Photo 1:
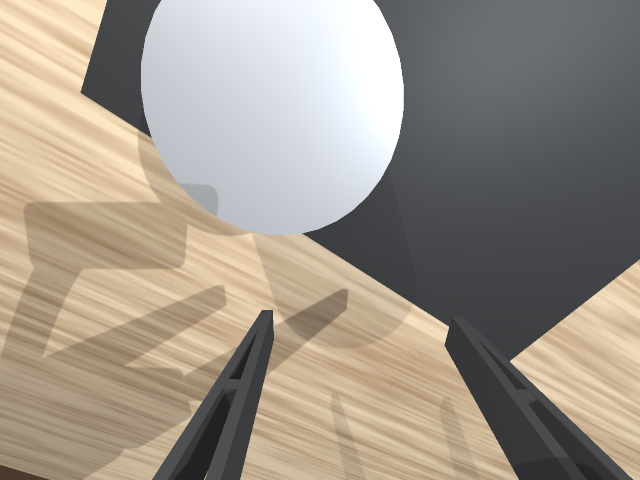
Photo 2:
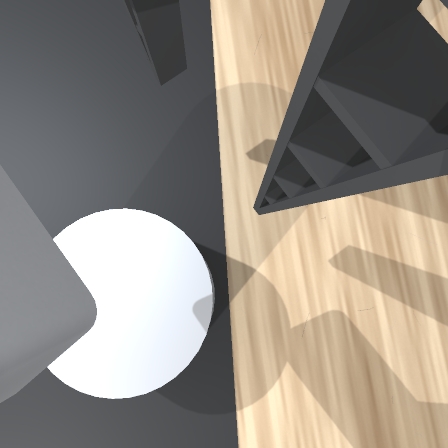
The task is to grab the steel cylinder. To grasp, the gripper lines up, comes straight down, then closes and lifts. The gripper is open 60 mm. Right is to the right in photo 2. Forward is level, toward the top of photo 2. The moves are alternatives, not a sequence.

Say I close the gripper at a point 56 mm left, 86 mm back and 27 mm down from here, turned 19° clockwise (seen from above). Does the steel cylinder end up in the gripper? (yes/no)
no

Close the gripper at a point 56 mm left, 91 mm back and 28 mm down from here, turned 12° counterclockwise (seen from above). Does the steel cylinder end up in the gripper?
No

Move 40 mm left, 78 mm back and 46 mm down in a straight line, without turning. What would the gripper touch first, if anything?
The steel cylinder

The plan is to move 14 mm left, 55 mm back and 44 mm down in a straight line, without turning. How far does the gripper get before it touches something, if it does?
About 63 mm
